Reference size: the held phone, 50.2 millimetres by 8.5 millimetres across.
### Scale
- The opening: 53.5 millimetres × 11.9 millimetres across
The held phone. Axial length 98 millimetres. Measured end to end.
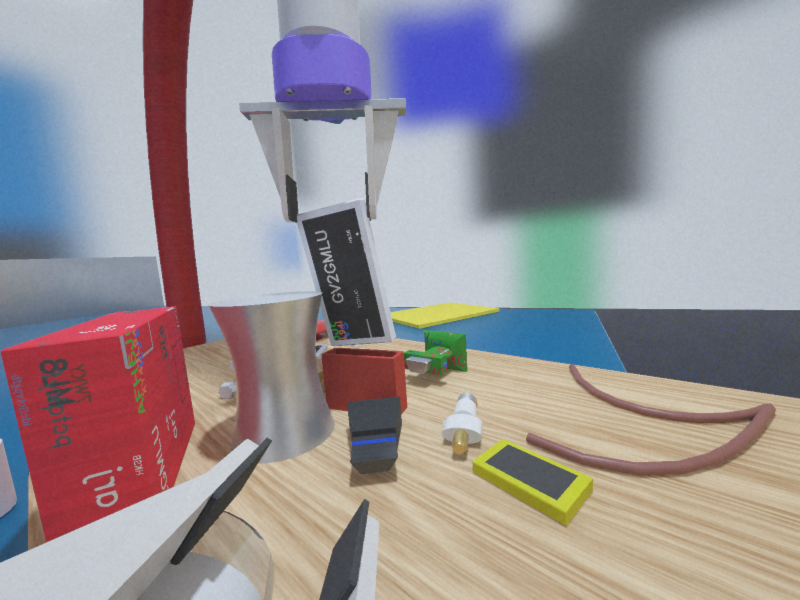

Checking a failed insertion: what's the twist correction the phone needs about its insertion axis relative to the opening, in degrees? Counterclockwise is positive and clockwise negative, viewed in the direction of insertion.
-3°

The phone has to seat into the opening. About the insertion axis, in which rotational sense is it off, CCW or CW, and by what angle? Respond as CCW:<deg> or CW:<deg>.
CCW:3

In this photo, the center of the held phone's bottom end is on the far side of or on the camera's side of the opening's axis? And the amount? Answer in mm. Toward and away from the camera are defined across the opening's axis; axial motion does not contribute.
Hard to tell from this view: probably between 0.0 mm and 11.0 mm to the far side. A closer look or another angle would help.

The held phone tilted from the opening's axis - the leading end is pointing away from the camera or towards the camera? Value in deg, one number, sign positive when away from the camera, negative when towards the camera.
5

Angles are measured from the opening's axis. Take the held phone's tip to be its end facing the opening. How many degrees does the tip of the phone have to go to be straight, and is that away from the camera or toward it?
5°, toward the camera

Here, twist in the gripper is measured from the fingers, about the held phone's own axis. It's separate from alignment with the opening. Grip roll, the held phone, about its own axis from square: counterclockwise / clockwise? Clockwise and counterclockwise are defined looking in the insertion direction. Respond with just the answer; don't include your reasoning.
Clockwise

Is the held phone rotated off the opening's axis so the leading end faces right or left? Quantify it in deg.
Right, 9°

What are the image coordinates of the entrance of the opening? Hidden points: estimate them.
(361, 352)

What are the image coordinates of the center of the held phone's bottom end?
(363, 342)

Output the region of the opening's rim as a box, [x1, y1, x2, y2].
[326, 348, 398, 356]

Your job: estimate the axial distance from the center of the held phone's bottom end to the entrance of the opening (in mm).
6.5 mm

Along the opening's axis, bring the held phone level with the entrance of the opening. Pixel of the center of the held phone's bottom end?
(363, 351)

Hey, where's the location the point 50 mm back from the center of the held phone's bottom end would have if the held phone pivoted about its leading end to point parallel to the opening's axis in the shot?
(357, 274)
